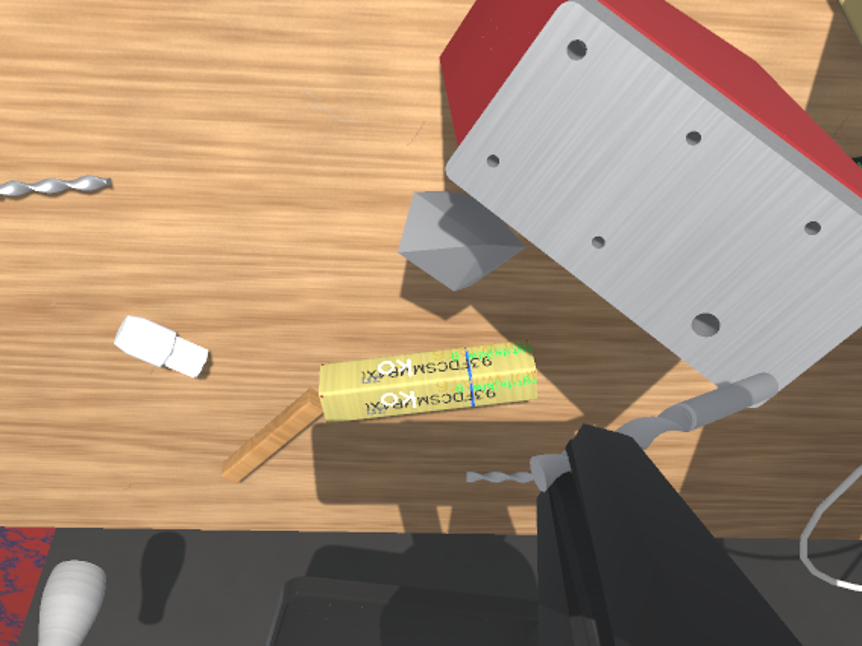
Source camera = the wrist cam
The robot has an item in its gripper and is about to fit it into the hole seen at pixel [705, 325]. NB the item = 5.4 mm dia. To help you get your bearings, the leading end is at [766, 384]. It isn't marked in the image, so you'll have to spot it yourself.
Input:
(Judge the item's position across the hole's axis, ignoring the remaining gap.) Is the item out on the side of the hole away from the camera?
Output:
Yes
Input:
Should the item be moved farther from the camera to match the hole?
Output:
No
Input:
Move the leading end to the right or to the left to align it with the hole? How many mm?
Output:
12 mm left
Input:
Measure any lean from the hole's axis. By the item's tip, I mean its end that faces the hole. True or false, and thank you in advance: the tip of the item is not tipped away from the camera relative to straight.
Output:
False
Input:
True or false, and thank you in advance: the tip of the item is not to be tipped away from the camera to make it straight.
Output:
True
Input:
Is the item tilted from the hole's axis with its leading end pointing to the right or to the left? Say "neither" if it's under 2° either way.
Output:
Right
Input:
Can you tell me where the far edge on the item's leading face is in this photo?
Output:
[765, 394]
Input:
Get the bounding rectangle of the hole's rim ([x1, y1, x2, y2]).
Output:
[691, 313, 720, 337]
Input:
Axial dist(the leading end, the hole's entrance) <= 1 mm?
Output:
No
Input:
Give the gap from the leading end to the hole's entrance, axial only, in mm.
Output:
18
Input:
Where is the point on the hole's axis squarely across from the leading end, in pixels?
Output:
[703, 361]
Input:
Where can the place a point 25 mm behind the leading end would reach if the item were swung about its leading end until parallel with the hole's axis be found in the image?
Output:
[772, 453]
